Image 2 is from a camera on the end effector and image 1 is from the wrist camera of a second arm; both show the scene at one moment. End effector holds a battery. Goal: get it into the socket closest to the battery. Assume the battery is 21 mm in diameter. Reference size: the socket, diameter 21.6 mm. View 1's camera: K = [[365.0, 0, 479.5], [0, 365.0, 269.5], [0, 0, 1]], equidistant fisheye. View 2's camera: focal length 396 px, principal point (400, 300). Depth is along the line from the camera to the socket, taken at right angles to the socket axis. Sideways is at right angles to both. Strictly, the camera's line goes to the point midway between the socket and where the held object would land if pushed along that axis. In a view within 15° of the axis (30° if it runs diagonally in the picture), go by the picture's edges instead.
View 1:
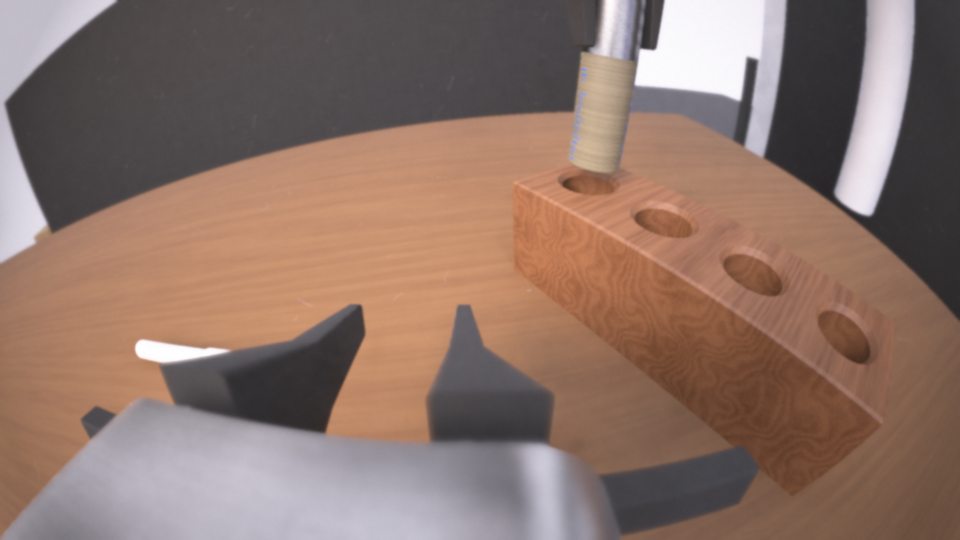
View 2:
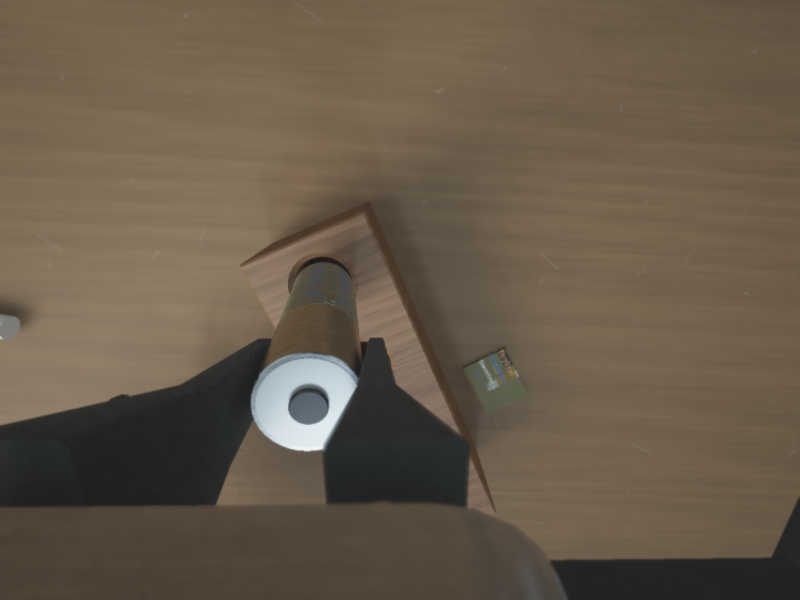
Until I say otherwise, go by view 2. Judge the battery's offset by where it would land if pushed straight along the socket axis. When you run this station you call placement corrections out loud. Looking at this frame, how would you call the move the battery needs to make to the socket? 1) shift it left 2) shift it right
1
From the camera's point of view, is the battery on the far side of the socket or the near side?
The near side
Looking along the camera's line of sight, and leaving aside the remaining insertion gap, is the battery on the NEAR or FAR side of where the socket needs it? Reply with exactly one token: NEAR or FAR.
NEAR
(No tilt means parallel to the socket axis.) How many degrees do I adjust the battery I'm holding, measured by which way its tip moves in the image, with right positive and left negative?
5°
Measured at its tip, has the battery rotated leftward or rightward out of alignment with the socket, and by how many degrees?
Leftward, 5°
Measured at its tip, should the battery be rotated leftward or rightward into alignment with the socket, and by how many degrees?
Rightward, 5°
